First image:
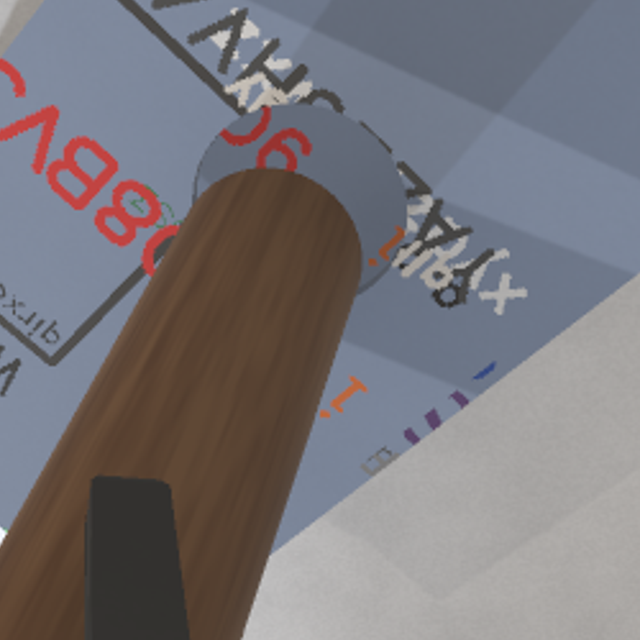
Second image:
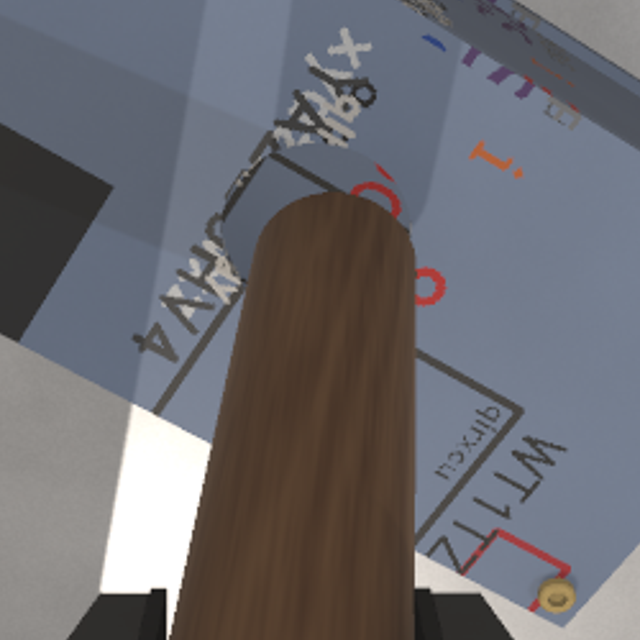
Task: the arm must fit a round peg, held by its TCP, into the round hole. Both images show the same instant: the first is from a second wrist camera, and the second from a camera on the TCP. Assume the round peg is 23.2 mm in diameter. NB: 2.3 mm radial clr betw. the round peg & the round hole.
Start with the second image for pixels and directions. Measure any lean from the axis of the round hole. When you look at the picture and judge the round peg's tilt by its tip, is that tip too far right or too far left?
The tip is too far right.
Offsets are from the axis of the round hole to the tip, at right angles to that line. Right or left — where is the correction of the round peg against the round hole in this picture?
Left
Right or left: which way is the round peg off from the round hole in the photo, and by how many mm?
Right, 2.7 mm
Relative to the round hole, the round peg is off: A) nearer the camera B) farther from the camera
B
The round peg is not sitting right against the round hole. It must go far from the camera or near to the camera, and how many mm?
Near to the camera, by 1.6 mm.
